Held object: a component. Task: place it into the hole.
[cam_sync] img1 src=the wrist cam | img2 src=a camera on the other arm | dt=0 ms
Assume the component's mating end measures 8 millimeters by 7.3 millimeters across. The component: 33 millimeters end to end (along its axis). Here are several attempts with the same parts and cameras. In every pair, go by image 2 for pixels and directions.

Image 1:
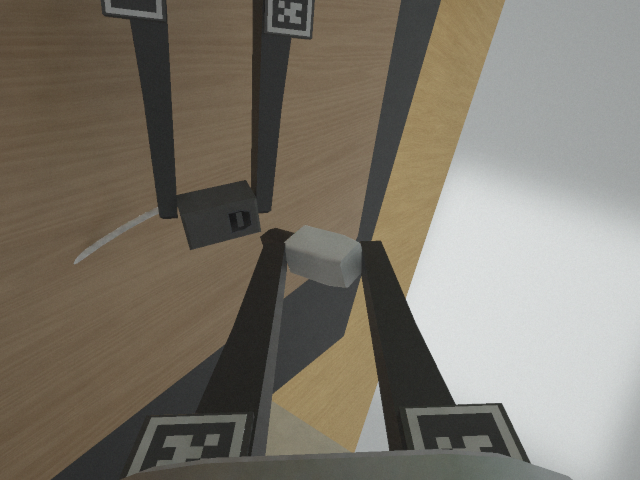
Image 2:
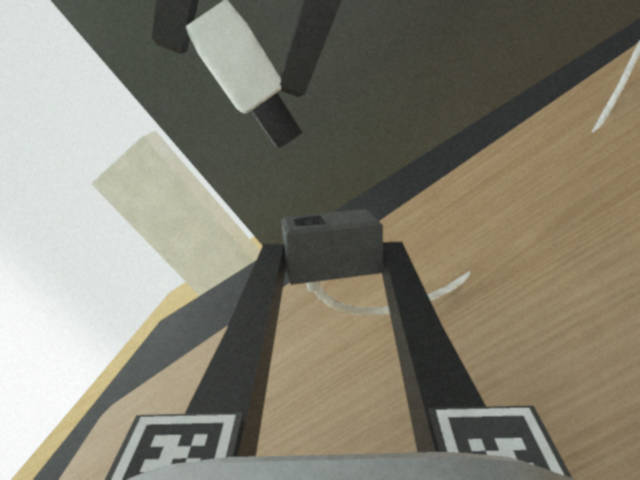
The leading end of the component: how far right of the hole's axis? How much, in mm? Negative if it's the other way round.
-4
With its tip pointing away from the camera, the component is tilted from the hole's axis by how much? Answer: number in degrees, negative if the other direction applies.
13.3
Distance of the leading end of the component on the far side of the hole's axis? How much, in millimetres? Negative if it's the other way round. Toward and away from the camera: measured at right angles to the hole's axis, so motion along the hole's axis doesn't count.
-6
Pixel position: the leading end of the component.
(287, 138)

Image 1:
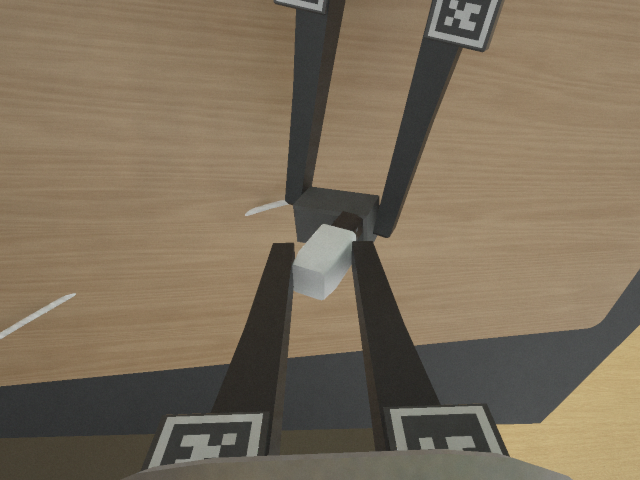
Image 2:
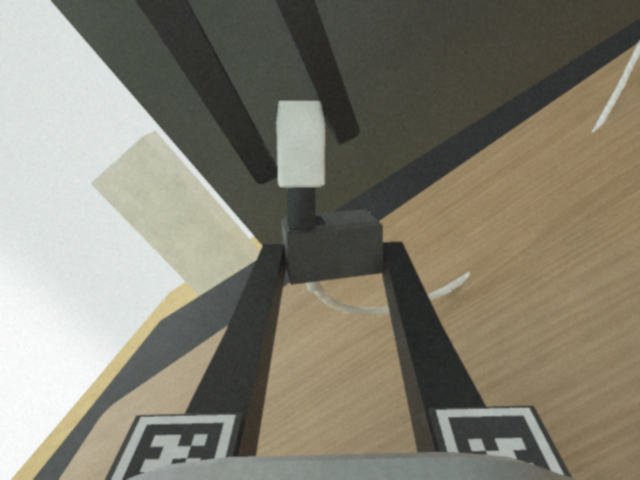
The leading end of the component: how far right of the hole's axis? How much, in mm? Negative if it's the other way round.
-2
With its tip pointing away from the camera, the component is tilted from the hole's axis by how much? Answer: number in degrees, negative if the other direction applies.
-0.5
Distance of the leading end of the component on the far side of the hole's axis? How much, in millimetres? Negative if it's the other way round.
-5
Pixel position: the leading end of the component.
(301, 225)

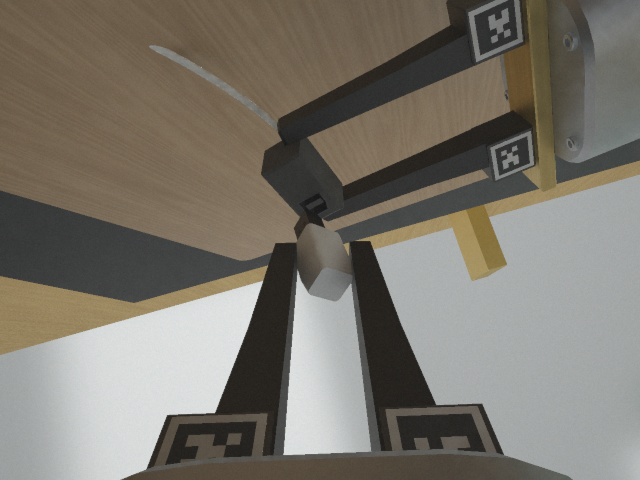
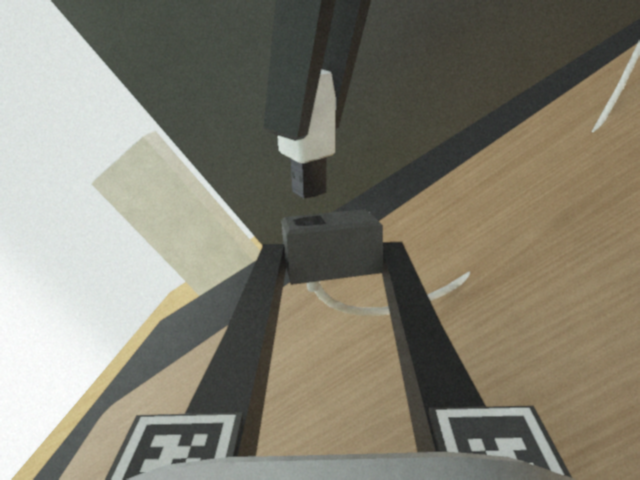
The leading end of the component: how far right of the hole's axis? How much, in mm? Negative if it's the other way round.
0
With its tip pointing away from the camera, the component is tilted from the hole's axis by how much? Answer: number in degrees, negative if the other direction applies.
13.9
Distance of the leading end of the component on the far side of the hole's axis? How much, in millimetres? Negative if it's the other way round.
2
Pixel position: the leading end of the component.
(308, 192)

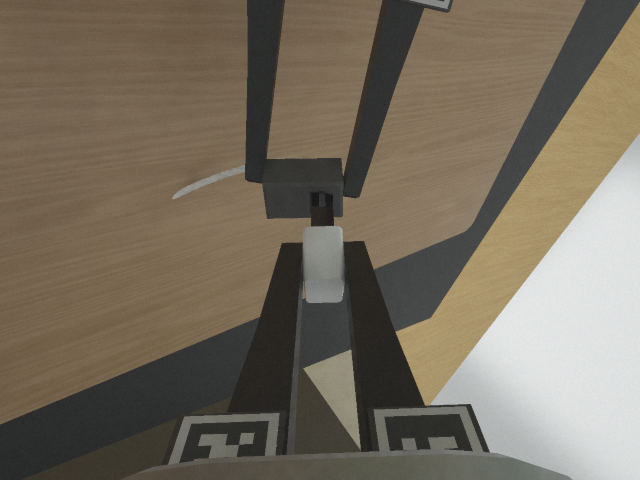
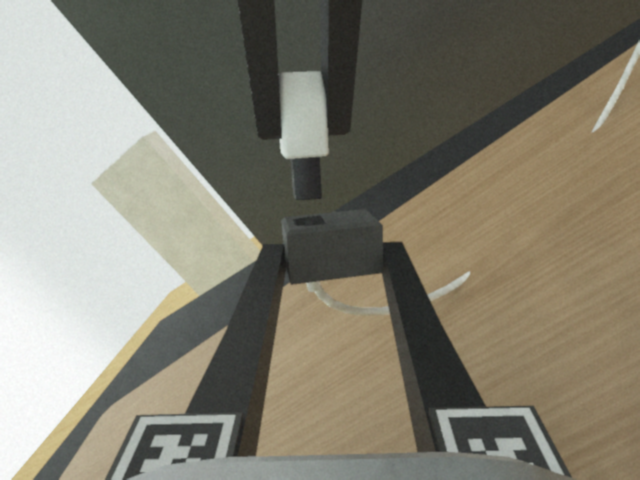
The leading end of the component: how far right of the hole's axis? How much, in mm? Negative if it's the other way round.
0
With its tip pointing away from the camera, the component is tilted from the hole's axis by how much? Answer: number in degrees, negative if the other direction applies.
0.0
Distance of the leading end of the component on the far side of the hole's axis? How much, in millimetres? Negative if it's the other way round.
0
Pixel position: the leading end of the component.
(307, 196)

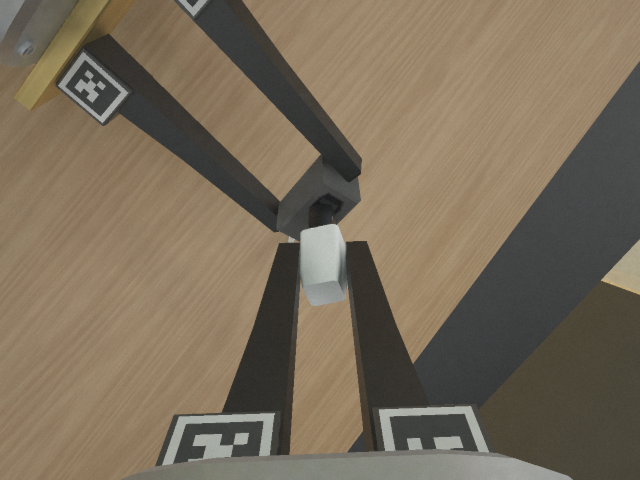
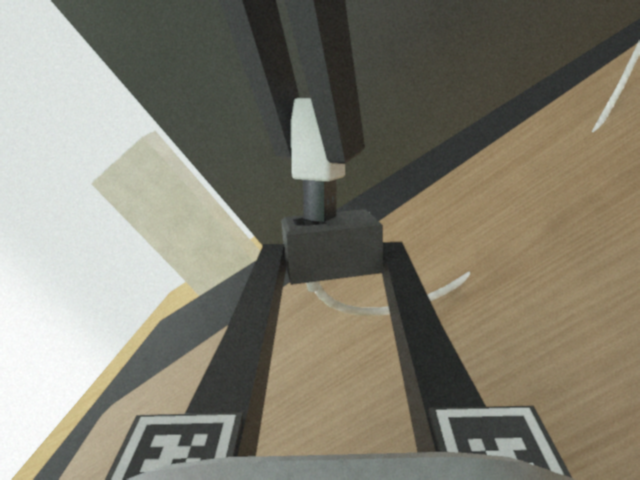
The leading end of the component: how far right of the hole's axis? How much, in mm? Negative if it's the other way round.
3
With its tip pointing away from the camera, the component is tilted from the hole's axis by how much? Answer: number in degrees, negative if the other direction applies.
-2.8
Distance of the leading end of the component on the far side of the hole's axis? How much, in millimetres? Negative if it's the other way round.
0
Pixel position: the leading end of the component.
(319, 218)

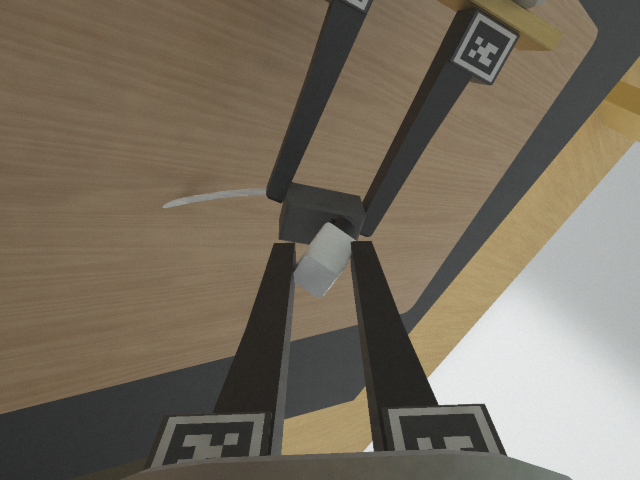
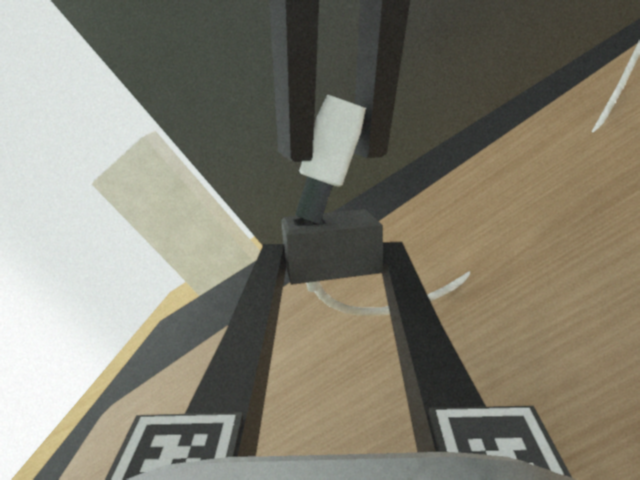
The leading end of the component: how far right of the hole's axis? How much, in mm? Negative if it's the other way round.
0
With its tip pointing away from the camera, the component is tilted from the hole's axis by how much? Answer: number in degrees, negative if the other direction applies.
-1.5
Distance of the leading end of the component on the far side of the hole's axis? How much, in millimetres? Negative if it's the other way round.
-2
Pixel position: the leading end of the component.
(308, 217)
